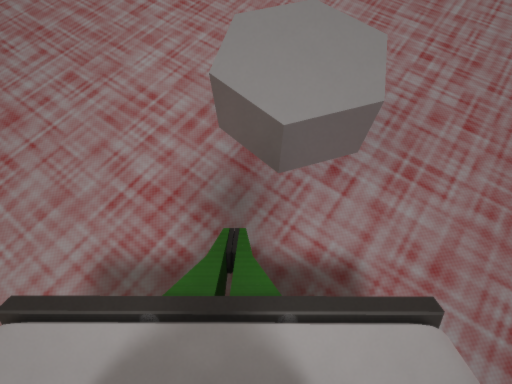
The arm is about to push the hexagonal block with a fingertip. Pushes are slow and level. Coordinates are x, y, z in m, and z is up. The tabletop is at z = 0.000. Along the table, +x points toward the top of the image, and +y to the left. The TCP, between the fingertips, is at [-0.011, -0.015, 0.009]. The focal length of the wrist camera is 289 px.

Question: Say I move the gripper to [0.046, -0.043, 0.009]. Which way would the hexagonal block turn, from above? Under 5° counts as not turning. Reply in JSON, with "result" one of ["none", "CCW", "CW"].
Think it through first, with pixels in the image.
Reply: The push goes from [235, 237] to [293, 130].
In the image, it goes mostly up.
The center of mass is at [297, 84]. Projected to the push's height, it's at [295, 98].
The push's line passes right of the center of mass.
Pushing up, right of the center of mass, turns it counterclockwise.
Answer: {"result": "CCW"}

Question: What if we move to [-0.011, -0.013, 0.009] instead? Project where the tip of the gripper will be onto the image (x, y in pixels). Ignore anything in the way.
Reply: [231, 237]
